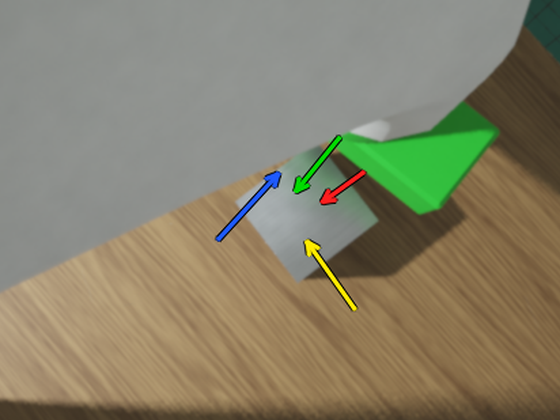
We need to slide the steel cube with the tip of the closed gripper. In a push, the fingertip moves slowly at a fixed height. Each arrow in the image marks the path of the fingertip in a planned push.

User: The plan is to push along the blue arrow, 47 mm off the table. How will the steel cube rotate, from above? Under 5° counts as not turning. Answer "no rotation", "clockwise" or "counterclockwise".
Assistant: clockwise
